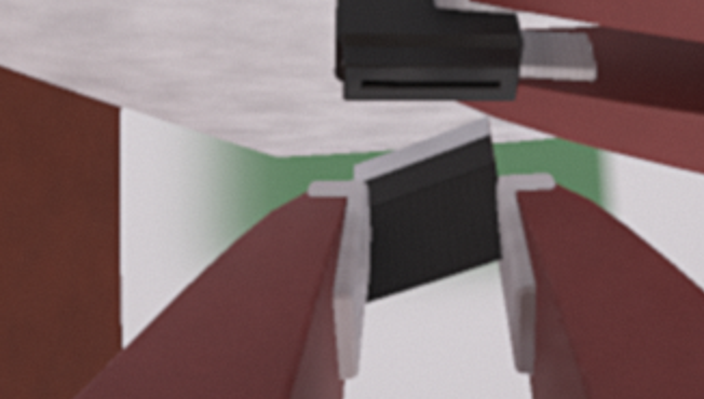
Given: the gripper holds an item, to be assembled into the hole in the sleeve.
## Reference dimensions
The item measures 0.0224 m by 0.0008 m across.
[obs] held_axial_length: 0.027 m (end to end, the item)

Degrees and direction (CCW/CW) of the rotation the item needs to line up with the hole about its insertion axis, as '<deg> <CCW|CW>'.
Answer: 28 CW
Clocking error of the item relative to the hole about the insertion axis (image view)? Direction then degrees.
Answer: CCW 28 deg
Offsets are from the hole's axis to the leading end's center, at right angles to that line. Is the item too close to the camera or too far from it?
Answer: Too close
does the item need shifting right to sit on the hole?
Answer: yes
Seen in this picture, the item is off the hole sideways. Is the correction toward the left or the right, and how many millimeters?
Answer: Toward the right, 2.6 mm
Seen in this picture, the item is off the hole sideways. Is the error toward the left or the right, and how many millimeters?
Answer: Toward the left, 2.6 mm
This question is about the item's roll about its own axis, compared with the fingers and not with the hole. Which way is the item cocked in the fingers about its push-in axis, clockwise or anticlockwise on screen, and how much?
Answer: anticlockwise, 23°
